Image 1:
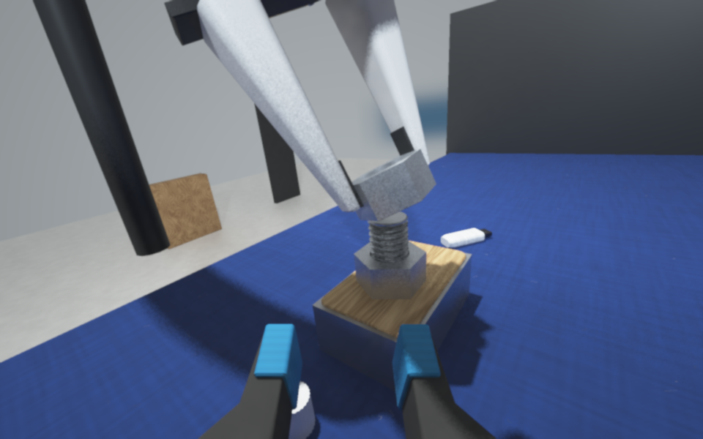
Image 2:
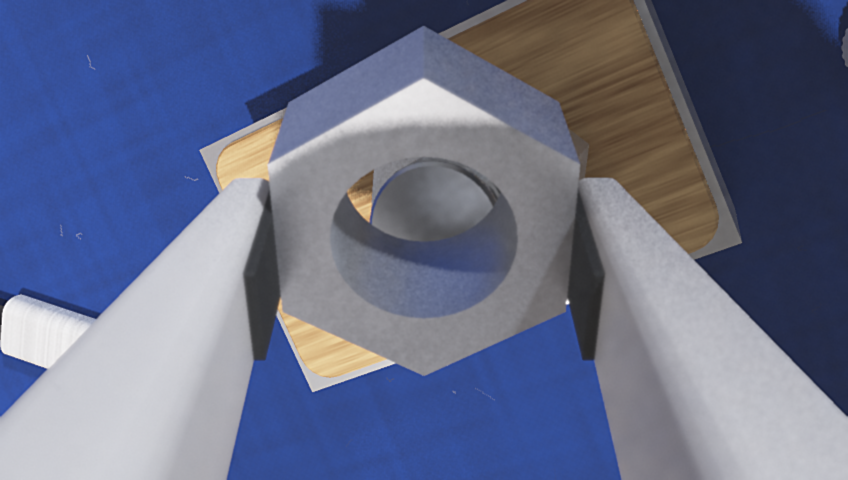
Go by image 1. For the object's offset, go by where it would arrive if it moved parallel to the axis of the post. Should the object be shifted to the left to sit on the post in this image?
Yes
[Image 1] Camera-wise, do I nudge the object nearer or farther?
farther
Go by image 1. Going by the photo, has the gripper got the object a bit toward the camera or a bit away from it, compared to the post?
A bit toward the camera, 10.7 mm.
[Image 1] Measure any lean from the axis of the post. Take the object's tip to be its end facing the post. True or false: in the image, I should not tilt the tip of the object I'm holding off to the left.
False
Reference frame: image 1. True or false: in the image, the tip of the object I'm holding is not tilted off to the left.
True
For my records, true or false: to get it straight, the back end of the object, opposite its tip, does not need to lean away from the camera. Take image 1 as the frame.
True
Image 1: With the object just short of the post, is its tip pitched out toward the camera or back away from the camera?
Out toward the camera
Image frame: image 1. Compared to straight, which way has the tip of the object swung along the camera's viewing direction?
Toward the camera
